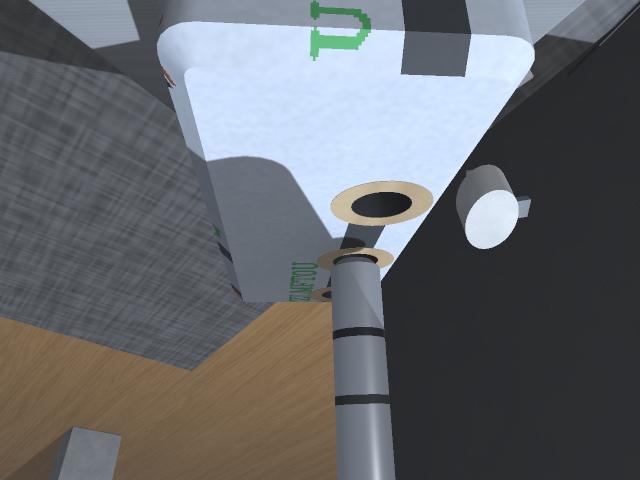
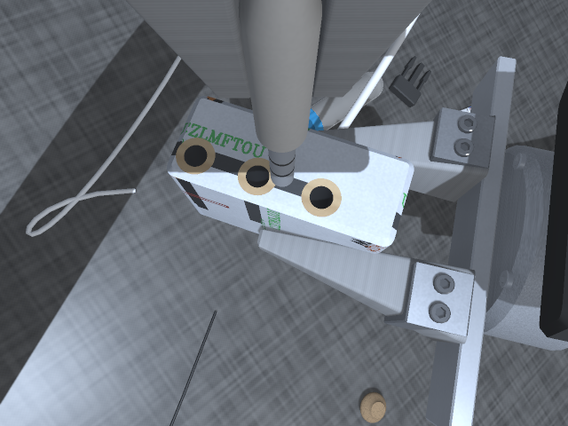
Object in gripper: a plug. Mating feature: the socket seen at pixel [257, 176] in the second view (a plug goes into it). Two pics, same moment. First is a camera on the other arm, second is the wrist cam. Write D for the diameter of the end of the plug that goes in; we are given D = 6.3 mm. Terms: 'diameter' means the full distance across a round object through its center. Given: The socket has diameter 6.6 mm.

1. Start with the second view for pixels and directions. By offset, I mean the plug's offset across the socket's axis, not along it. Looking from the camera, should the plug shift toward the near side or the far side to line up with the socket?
Far side
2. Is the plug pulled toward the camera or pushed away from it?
pulled
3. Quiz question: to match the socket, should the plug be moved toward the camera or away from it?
Away from it
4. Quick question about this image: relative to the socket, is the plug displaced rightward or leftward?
It's displaced rightward.
